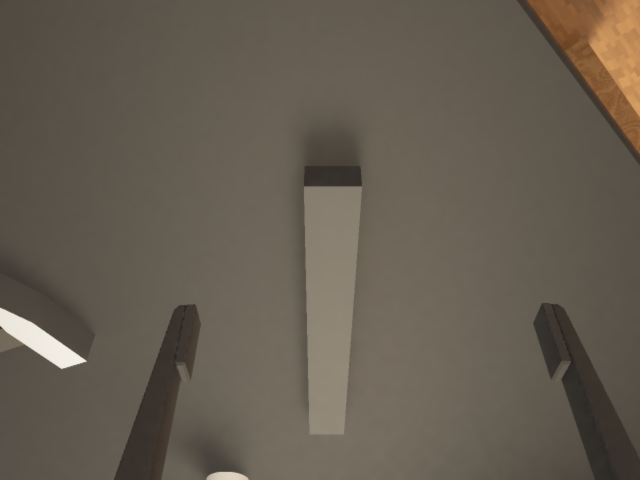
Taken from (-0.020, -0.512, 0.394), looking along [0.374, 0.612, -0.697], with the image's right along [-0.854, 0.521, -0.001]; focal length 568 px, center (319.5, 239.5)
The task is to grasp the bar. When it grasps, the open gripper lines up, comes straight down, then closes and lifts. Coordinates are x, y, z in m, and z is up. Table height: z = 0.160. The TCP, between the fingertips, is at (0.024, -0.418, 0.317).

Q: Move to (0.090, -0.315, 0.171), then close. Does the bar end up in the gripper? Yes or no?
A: Yes

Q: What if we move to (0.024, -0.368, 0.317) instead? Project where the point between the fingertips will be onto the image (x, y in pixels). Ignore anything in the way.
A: (452, 406)

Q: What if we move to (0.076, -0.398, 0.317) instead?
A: (237, 408)

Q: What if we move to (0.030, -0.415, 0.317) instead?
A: (349, 327)

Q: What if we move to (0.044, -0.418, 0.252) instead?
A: (301, 167)

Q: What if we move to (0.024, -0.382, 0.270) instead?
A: (412, 253)

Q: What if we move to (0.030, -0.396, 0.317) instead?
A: (388, 364)

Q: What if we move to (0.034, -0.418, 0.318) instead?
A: (328, 330)

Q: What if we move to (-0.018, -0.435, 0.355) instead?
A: (604, 385)
